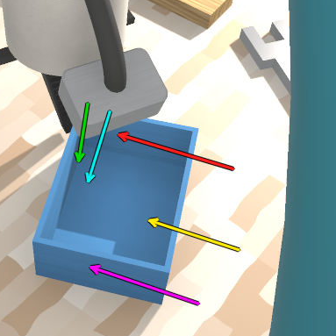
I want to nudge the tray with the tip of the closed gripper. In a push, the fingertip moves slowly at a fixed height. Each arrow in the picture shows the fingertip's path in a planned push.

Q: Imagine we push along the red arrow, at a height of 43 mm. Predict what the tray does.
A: It slides, and turns counterclockwise by about 35° (seen from above).
